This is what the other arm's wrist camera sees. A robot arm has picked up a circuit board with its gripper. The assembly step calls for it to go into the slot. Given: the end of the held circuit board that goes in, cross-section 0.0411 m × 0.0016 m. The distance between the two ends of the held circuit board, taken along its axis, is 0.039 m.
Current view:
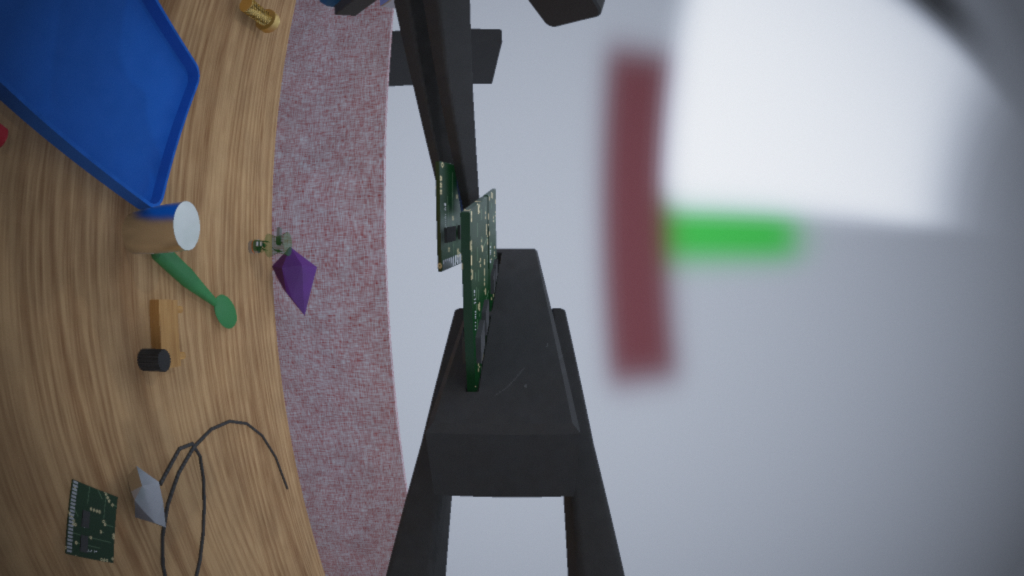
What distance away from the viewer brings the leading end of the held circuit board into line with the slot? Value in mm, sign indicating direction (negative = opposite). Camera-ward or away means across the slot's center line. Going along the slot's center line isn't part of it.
16.2
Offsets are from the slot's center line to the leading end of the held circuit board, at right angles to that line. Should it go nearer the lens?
No
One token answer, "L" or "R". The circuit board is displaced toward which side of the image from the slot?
L
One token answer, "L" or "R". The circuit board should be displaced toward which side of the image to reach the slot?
R
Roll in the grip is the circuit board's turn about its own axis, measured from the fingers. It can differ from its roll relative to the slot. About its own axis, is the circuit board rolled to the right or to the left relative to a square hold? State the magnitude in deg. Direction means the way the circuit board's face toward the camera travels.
Right, 26.6°
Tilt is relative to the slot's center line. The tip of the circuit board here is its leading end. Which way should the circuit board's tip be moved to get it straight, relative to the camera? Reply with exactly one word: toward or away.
away
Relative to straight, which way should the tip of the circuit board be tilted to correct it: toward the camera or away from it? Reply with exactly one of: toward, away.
away
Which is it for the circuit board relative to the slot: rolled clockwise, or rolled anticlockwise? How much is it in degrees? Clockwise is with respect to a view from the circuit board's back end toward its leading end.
Clockwise, 11.9°
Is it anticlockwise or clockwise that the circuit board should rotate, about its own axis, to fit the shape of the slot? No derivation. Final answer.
Anticlockwise
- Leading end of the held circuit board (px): (459, 263)
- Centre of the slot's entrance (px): (497, 261)
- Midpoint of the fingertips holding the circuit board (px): (461, 212)
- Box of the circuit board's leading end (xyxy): [438, 256, 476, 271]
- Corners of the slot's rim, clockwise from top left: (497, 252), (501, 252), (498, 272), (492, 272)
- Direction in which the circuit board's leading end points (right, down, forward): [0.00, 0.98, 0.21]
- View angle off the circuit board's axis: 81.6°
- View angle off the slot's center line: 77.5°
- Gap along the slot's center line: 3.1 mm
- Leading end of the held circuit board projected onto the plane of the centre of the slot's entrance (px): (459, 271)
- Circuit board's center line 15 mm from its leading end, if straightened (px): (458, 226)
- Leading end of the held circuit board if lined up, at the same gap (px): (497, 254)
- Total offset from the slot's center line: 22.9 mm
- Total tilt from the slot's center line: 4.2°
